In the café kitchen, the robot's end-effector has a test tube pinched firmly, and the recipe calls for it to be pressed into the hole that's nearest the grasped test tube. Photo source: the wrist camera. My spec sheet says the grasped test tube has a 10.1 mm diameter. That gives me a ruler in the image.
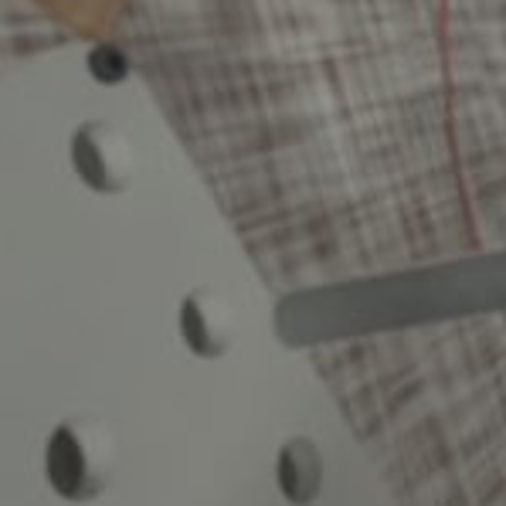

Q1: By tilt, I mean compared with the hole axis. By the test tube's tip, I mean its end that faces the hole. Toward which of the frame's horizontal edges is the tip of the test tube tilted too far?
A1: Toward the top edge
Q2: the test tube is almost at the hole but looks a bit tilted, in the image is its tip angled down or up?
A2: its tip is angled up.
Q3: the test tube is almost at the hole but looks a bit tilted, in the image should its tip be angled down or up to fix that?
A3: its tip should be angled down.
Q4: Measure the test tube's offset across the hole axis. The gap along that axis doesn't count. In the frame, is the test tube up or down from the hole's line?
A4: It's down from the line in the frame.
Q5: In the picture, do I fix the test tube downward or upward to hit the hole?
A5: Fix it upward in the picture.
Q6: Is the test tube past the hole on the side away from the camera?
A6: Yes
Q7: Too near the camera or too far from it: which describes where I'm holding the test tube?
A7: Too far from it.
